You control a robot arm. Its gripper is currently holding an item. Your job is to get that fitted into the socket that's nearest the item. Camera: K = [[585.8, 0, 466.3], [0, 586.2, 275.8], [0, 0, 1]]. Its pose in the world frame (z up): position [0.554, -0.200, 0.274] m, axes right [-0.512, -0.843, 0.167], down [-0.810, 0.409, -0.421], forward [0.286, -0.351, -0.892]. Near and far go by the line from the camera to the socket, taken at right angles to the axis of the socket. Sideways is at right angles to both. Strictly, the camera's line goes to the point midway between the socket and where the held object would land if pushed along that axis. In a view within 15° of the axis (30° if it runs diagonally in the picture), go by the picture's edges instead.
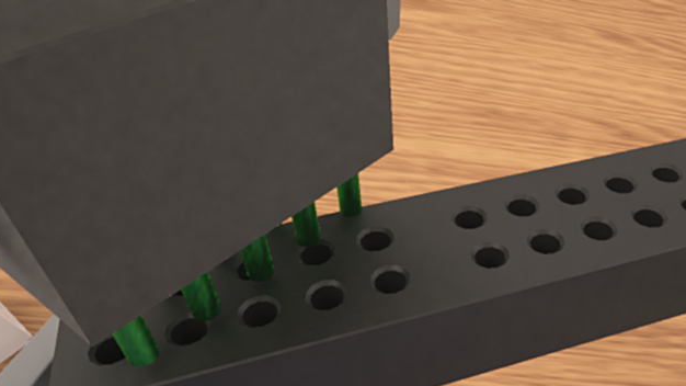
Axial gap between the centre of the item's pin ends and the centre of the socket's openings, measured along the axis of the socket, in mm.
1 mm
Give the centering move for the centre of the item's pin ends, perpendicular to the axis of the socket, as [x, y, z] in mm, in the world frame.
[-4.6, -0.2, 1.7]
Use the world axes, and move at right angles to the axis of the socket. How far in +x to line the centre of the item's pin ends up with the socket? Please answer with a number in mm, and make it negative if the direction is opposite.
-5
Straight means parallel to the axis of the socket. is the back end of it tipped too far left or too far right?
right
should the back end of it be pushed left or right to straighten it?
left
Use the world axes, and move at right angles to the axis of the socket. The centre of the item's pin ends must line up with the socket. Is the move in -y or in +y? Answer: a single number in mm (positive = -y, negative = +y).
0
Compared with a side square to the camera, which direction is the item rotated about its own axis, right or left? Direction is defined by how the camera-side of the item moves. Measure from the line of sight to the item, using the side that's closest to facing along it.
right
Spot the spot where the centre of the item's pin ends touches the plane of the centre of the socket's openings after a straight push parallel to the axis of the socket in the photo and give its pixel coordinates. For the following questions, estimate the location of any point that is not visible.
(241, 264)
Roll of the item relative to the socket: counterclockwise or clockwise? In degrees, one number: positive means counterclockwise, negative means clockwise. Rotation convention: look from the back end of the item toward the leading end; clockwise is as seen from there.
35
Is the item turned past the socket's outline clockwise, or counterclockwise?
counterclockwise
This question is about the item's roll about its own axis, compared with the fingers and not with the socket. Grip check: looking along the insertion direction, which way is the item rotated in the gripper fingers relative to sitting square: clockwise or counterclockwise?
Counterclockwise
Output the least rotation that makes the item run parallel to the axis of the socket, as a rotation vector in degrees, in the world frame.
[-2, 0, 1]
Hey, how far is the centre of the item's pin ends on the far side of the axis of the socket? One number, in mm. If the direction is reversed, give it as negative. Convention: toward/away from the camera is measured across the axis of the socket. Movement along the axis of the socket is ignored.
5
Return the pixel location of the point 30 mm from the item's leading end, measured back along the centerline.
(164, 17)
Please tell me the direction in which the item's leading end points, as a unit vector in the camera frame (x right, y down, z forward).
[-0.05, 0.71, 0.71]
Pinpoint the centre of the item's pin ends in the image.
(239, 259)
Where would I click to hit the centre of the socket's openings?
(255, 287)
